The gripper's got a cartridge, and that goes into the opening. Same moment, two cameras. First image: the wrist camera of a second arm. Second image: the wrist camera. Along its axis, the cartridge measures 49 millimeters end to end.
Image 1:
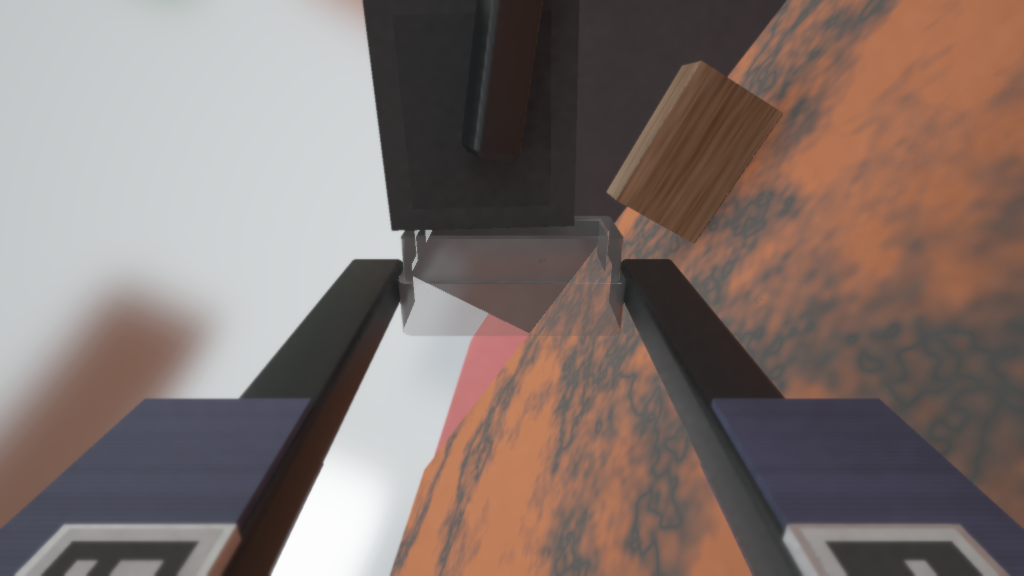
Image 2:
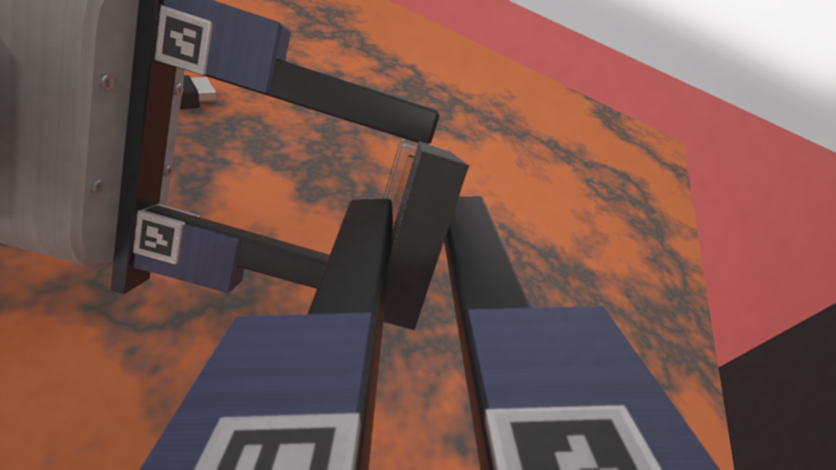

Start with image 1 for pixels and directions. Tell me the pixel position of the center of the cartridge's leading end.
[483, 222]
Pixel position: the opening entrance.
[511, 226]
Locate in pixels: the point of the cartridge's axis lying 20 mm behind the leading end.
[479, 136]
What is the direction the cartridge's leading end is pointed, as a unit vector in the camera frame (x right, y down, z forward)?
[0.03, 0.92, 0.39]
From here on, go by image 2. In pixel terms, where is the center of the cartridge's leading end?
[416, 205]
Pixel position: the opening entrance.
[407, 221]
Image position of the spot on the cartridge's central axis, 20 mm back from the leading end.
[416, 218]
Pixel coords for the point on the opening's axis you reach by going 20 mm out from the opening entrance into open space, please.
[405, 238]
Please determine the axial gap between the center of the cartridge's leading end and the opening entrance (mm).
0.8 mm
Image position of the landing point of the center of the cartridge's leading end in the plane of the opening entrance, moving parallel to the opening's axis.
[416, 204]
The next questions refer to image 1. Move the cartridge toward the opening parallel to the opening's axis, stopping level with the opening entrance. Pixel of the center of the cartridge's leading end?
[484, 225]
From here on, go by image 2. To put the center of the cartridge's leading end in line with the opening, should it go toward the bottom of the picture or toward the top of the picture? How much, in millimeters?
down, 6.2 mm
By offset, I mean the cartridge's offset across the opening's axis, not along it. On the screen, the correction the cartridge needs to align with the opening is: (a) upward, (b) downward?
(b) downward
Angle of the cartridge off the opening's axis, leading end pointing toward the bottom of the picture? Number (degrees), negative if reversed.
1
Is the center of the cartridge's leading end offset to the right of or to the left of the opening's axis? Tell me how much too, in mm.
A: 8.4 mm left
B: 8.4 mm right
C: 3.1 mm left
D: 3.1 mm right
D
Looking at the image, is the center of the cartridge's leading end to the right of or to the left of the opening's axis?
right
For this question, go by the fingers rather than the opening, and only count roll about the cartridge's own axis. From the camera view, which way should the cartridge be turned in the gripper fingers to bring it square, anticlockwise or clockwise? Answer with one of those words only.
anticlockwise
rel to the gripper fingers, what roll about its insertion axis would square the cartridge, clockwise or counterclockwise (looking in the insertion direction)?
counterclockwise
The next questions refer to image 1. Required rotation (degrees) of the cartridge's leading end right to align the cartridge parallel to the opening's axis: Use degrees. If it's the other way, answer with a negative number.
-2
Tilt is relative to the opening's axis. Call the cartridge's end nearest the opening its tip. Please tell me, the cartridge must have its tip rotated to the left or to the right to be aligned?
To the left.
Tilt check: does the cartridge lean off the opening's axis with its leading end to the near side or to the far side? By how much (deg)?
near side, 1°
